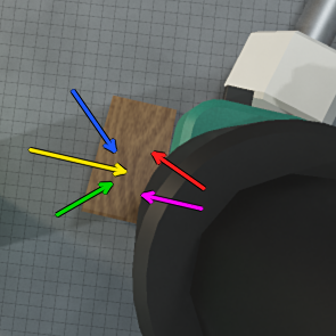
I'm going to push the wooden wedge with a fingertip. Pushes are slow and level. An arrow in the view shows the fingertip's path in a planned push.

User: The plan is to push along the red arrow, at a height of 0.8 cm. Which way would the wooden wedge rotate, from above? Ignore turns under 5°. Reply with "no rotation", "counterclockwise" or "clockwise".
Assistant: counterclockwise
